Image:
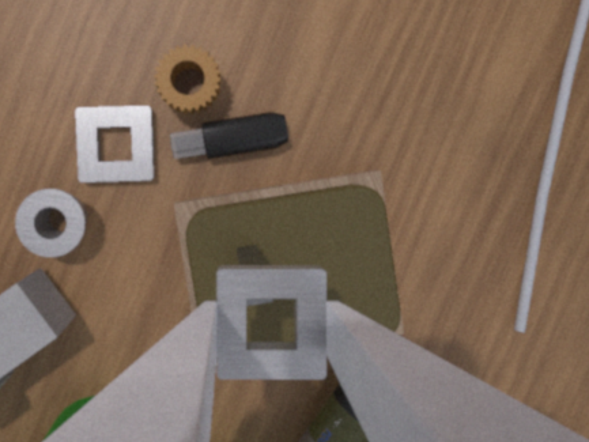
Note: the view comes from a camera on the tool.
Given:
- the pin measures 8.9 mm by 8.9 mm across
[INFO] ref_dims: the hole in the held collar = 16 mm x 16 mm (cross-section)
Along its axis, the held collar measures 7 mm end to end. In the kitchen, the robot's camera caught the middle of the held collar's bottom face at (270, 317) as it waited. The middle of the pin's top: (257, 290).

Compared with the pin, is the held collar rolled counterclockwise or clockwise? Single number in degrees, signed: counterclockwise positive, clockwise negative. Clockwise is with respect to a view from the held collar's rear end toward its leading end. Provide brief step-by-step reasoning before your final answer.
Across its leading end, its midline runs from (217, 317) to (322, 317)
Matched to the pin, that would run from (218, 325) to (321, 309)
So it's rolled about 9° clockwise
Final answer: -9

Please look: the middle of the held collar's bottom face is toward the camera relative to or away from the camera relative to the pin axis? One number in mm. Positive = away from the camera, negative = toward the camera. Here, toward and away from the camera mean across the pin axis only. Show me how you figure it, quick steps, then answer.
Leading end at (270, 317), pin at (257, 290)
Gap along the axis ≈ 2.4 mm
Pushed straight on, it lands at (269, 315)
Its miss has a component of 26.8 px away from the camera
Scale that way ≈ 2.99 px/mm
Offset = 26.8 / 2.99 = 9.0 mm
Final answer: 9.0
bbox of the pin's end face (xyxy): [242, 275, 272, 306]
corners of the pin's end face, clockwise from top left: (242, 279), (268, 275), (272, 301), (246, 306)
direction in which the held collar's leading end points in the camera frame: [0.00, 0.00, 1.00]
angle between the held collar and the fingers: 0 deg
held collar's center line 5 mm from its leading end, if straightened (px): (271, 322)
